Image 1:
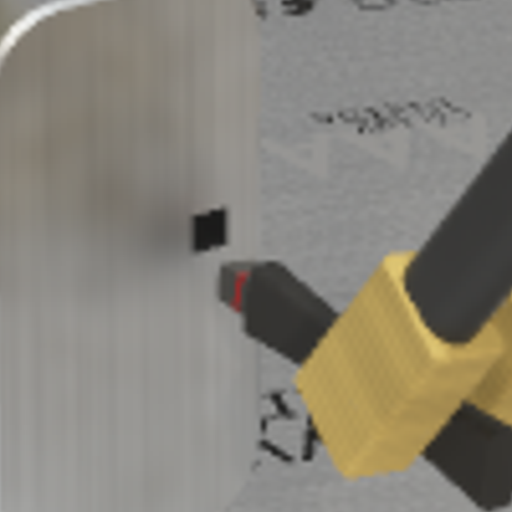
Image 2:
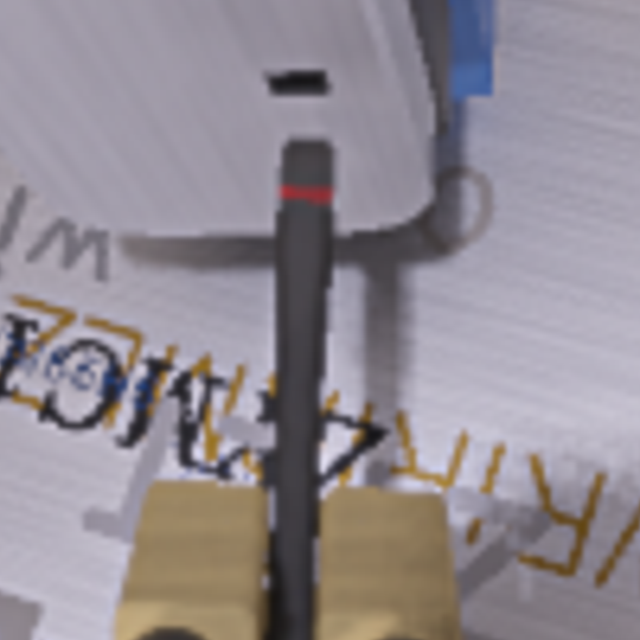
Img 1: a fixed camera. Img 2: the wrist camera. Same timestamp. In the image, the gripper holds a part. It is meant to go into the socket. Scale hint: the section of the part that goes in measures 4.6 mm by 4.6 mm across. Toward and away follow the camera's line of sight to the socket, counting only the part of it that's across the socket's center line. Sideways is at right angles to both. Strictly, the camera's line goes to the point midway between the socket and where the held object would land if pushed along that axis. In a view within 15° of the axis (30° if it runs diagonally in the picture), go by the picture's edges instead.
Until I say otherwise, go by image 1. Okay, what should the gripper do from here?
Roll the part 9 deg counterclockwise, as seen from its tail end. Move the part 2.9 mm toward the top of the picture and 3.2 mm to the near side. Then push it straight in.
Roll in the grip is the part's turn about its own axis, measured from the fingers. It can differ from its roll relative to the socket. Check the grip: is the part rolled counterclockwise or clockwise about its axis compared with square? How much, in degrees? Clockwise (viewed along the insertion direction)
Hard to tell from this view: somewhere between 17 deg clockwise and 16 deg counterclockwise. I'd look again from closer, or from another side.
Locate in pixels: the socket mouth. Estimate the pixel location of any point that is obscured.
(209, 230)
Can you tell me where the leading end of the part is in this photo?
(229, 274)
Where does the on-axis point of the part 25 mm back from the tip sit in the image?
(350, 362)
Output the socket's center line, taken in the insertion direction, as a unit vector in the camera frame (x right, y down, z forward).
[-0.46, -0.26, 0.85]
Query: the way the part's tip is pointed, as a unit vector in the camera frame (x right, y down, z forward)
[-0.46, -0.26, 0.85]
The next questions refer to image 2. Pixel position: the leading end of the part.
(308, 144)
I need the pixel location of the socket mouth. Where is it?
(298, 83)
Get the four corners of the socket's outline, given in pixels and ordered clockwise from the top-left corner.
(261, 72), (324, 70), (333, 94), (272, 96)
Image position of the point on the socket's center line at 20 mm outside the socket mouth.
(289, 316)
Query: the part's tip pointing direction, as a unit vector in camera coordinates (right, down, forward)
[0.05, -0.96, 0.26]
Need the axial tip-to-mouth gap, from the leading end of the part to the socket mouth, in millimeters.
3.8
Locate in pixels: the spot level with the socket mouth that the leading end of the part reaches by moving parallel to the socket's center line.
(310, 102)
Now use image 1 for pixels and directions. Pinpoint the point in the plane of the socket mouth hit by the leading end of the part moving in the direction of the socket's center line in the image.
(212, 261)
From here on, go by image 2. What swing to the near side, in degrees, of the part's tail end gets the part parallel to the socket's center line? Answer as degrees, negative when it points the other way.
0
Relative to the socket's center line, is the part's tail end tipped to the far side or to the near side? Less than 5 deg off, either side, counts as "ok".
ok
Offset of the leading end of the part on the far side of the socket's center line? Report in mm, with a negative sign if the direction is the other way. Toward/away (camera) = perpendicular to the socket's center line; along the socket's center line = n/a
4.2
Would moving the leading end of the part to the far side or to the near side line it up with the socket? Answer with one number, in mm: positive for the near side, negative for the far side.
4.2
